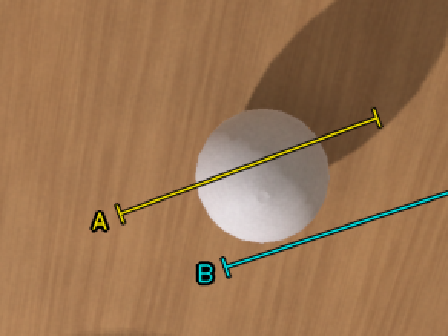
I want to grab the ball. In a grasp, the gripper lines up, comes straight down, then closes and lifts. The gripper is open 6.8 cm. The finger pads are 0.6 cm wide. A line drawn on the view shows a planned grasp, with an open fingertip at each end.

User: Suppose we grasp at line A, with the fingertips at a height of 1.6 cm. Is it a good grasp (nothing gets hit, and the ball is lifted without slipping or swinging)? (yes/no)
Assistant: yes
